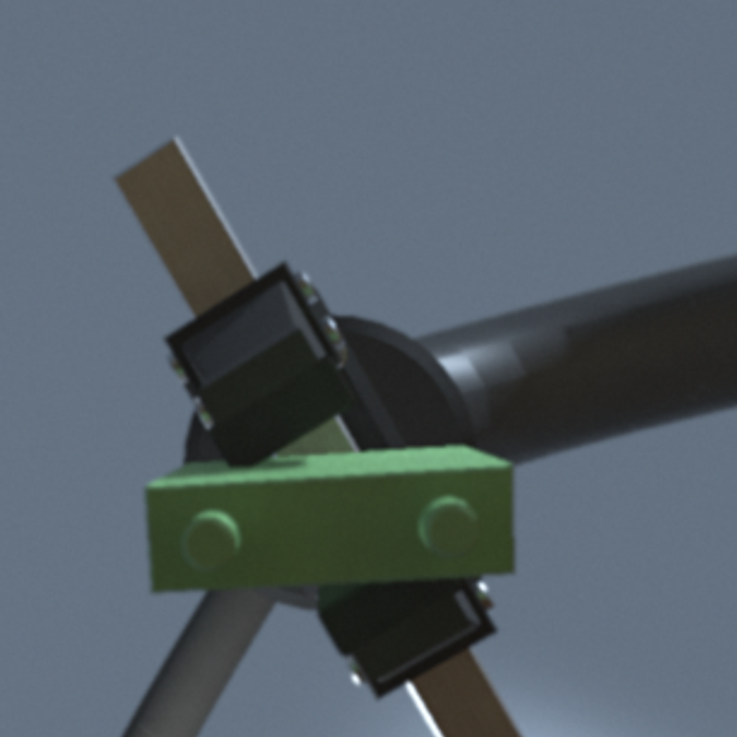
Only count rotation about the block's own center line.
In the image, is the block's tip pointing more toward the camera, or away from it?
toward
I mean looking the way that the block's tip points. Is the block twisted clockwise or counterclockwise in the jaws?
counterclockwise
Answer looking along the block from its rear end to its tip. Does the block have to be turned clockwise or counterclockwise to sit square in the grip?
clockwise
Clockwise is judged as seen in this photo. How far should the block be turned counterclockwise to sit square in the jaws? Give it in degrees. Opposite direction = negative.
28
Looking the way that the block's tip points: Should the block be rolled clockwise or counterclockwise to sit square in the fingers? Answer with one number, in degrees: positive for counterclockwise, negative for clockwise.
-28
